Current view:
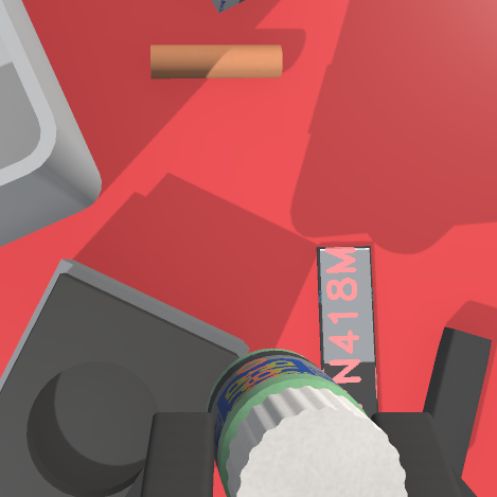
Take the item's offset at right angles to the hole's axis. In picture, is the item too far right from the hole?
Yes

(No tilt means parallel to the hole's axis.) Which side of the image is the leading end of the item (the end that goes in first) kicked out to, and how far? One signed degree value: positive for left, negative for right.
2°

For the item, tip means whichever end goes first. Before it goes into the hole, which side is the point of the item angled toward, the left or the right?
It's angled toward the left.

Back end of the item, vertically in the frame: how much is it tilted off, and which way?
4°, down

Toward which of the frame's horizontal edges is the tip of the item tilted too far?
Toward the top edge

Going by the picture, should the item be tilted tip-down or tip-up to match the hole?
tip-down

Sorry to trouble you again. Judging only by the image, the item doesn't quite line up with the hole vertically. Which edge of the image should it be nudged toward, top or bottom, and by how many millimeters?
Bottom, 6.8 mm

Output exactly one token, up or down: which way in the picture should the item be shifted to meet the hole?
down
